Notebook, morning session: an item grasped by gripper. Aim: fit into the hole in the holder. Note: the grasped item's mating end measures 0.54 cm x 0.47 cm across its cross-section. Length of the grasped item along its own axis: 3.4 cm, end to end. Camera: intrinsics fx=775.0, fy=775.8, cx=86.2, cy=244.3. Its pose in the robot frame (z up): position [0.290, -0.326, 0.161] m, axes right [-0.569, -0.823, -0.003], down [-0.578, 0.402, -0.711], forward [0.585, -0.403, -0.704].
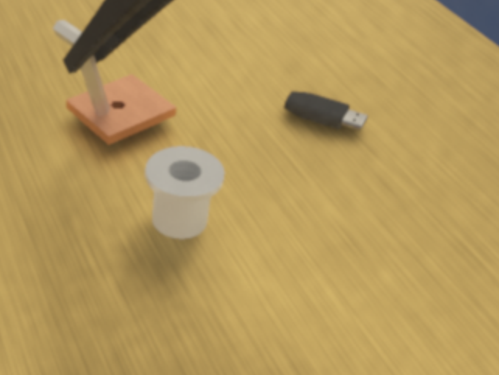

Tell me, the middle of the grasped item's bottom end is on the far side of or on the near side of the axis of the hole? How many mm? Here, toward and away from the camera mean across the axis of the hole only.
near side, 5.1 mm
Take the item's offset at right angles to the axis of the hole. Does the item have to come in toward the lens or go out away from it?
out
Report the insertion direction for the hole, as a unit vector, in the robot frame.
[0.00, 0.00, -1.00]
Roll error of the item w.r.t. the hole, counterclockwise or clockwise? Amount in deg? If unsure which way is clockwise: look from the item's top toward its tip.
Hard to tell from this view: probably between 9 deg clockwise and 31 deg counterclockwise. A closer look or another angle would help.
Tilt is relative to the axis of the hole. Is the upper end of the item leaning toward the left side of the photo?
Yes
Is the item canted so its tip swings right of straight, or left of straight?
Right
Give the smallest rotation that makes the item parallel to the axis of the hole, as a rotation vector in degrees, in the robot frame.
[17, 1, 0]
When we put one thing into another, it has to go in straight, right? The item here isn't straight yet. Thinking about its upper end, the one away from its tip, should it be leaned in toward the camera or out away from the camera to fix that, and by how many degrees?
Out away from the camera, 11 degrees.
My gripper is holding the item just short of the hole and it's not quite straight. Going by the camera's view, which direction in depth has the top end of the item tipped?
Toward the camera
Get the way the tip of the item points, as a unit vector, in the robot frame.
[0.01, -0.30, -0.95]
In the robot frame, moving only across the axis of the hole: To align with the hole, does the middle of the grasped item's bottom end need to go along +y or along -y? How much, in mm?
-y, 7.2 mm
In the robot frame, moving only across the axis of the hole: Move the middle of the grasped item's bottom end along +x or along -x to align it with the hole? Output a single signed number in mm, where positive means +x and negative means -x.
+1.0
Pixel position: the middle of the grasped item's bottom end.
(102,111)
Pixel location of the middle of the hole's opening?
(117,104)
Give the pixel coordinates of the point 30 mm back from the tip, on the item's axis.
(81,44)
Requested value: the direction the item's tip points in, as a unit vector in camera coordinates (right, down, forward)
[0.24, 0.55, 0.80]
